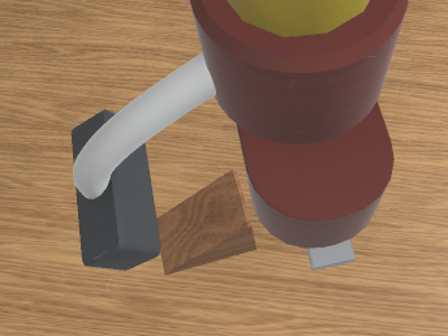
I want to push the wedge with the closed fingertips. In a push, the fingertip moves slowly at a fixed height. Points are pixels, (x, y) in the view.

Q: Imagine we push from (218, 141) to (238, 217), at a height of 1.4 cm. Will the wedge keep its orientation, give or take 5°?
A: No
